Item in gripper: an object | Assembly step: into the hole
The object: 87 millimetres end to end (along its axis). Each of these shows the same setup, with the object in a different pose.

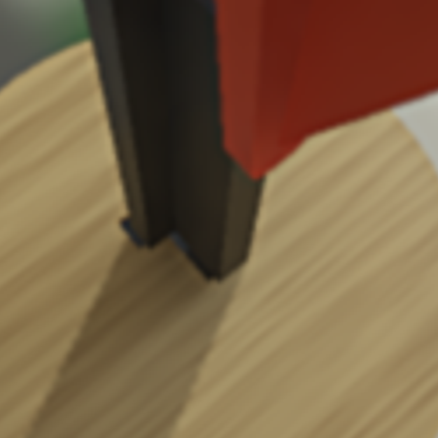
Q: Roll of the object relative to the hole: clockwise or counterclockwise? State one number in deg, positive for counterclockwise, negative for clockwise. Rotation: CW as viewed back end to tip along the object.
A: 0
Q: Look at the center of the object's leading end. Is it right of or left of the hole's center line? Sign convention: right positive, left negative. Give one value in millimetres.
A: +2
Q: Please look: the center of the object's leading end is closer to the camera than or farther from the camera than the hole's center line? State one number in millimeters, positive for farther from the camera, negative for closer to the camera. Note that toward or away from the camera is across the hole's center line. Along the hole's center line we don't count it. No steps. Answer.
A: -1
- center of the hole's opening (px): (190, 229)

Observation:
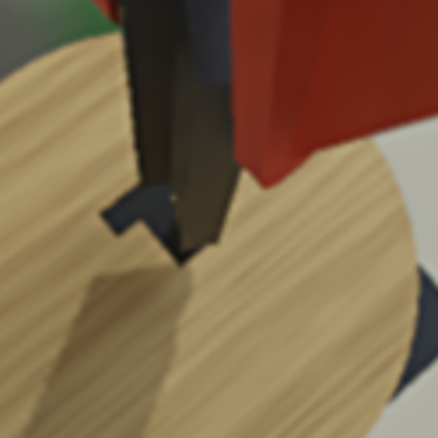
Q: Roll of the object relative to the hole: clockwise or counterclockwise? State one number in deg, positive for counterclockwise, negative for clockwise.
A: -30
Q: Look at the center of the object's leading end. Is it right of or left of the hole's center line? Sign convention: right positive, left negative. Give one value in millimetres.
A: +5
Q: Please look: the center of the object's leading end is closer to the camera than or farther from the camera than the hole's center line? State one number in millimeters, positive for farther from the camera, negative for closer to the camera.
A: -1
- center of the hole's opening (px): (164, 219)
